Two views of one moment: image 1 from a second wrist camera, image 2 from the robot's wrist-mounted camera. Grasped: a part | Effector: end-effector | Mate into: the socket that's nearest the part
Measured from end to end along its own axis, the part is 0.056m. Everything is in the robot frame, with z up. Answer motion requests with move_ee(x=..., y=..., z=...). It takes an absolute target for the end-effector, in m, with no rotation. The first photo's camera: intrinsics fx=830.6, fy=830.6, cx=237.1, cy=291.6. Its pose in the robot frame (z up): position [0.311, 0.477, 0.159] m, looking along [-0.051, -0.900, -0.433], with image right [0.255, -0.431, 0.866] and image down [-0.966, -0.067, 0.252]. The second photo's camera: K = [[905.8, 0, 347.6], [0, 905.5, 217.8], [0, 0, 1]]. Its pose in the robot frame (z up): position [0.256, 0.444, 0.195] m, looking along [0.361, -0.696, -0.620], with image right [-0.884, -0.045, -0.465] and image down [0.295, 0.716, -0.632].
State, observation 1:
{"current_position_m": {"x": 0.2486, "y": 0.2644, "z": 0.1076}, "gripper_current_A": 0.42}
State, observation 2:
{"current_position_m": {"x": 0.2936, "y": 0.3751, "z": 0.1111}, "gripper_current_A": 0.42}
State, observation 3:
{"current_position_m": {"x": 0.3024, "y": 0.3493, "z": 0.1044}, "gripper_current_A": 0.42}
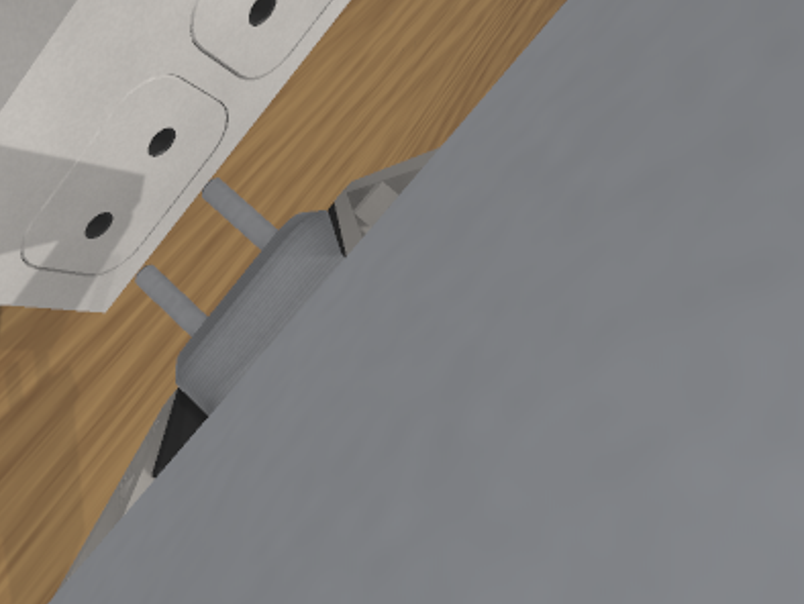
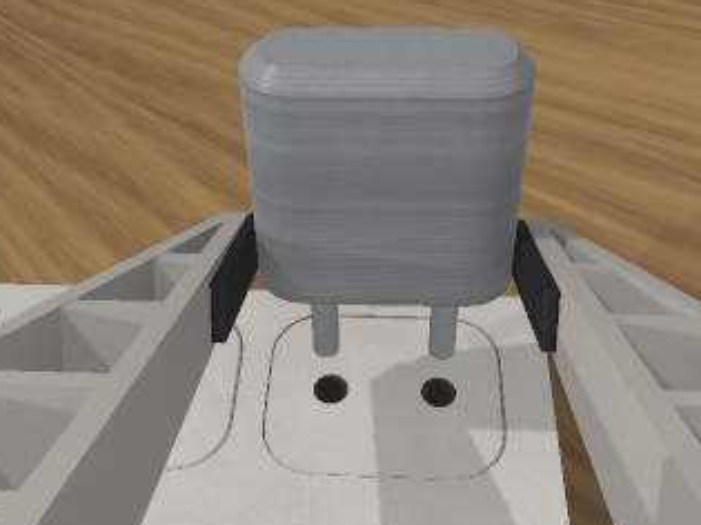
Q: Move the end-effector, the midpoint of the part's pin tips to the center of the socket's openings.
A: move_ee(x=0.3081, y=0.3482, z=0.0924)
